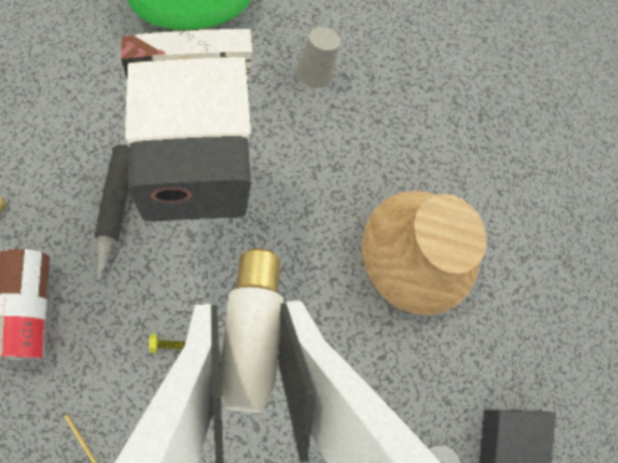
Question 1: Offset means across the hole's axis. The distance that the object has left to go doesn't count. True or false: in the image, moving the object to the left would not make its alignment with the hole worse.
True

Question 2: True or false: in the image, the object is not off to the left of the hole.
True

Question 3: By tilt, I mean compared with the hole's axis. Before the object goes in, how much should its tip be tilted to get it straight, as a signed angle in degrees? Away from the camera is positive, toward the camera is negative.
-10°

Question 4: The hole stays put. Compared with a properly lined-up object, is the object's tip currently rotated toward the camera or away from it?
The tip is rotated 10° away from the camera.

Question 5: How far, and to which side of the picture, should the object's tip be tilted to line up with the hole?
9° to the left

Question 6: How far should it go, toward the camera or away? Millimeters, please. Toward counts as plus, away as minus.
-33.8 mm

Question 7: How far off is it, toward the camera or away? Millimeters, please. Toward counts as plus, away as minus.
+33.8 mm
